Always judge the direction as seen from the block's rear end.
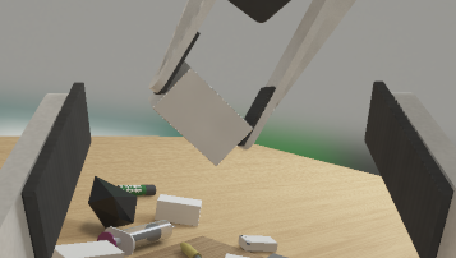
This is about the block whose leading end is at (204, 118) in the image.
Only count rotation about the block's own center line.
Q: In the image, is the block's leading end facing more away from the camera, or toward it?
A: toward
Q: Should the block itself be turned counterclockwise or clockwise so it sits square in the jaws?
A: clockwise
